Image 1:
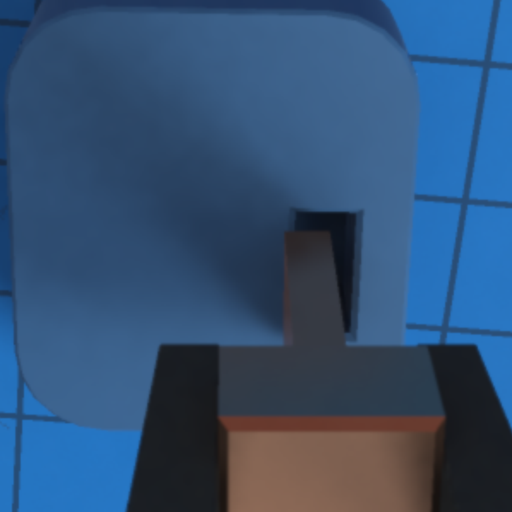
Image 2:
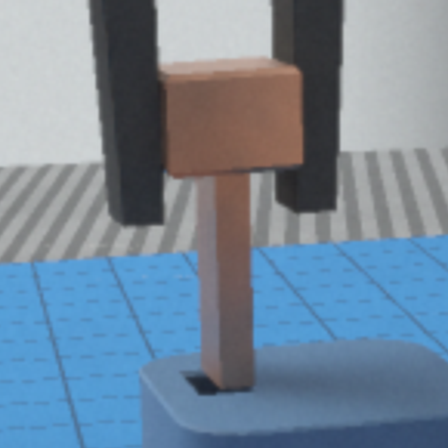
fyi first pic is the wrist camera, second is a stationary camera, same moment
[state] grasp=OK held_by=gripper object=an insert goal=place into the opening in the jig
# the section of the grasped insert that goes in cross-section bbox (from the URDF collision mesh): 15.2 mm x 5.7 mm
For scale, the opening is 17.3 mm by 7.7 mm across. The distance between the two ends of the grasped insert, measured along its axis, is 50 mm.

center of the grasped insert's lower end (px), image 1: (306, 285)
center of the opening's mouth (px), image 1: (323, 275)
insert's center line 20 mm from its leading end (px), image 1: (313, 363)
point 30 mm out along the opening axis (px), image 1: (339, 397)
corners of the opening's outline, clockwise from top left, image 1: (295, 213), (356, 214), (350, 336), (291, 335)
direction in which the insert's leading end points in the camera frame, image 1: [0.00, -0.35, 0.94]
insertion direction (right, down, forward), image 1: [0.00, -0.35, 0.94]
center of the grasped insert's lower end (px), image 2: (227, 377)
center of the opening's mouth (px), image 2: (216, 381)
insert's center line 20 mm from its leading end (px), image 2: (224, 256)
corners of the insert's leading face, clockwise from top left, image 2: (201, 369), (234, 366), (255, 385), (220, 388)
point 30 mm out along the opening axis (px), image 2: (210, 196)
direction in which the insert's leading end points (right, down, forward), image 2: [0.05, 0.92, 0.38]
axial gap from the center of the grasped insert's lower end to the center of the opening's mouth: 0.2 mm
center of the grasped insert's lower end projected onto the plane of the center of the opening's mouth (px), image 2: (227, 378)
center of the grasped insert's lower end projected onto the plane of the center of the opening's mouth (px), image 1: (306, 284)
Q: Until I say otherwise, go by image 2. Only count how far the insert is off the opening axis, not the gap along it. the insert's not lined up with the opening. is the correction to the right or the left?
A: to the left
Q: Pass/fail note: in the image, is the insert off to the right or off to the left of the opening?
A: Off to the right
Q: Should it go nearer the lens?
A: Yes
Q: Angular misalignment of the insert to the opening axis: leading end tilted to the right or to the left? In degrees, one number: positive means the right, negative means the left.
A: 0
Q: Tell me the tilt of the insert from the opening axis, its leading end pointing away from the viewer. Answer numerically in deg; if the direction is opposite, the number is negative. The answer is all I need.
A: 0
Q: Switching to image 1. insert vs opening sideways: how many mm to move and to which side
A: 2.4 mm, right
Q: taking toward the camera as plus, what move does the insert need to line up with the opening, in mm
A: +1.0 mm
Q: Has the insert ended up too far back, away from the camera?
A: Yes
